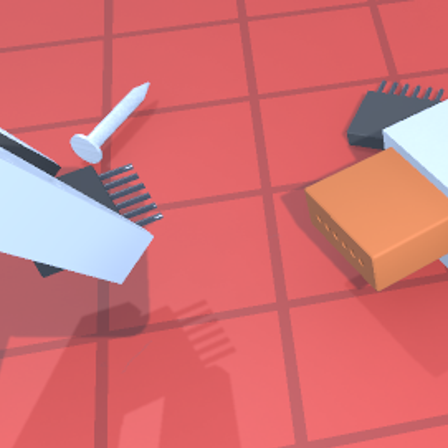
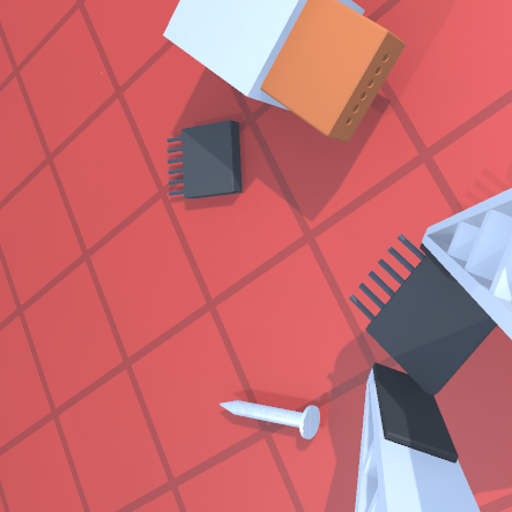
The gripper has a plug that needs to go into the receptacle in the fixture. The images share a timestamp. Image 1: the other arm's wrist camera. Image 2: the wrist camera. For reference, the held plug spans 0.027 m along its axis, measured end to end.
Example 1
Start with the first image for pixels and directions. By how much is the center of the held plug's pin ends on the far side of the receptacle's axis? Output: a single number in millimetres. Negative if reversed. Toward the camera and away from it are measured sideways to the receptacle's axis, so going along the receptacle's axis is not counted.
16.9

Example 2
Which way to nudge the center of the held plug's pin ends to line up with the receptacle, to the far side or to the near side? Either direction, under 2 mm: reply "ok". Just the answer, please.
near side

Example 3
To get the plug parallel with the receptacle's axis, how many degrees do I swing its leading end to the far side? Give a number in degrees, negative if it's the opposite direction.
4

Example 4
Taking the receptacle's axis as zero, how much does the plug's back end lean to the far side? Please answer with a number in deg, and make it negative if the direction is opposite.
4

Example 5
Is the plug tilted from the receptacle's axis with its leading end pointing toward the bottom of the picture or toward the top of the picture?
down

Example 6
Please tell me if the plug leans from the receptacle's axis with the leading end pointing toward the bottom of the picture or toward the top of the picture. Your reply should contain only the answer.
down

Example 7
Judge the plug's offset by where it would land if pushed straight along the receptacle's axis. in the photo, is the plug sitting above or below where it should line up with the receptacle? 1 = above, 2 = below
1

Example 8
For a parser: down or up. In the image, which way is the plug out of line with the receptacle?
up
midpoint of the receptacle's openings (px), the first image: (340, 240)
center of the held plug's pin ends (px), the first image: (146, 190)
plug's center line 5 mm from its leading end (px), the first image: (124, 198)
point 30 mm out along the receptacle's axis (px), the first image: (220, 301)
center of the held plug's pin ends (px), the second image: (375, 267)
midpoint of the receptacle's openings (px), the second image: (367, 89)
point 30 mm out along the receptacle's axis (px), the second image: (466, 153)
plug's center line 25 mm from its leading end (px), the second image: (459, 348)
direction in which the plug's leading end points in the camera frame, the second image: [-0.69, -0.62, 0.37]
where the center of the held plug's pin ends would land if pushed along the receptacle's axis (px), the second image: (284, 194)
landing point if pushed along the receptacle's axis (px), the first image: (263, 138)

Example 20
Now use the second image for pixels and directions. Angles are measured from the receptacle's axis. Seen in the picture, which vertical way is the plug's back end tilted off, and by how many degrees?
Down, 5°

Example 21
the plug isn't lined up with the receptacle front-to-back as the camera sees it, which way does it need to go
back, away from the camera

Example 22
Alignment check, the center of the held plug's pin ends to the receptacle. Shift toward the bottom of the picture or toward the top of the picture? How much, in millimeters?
up, 32.2 mm
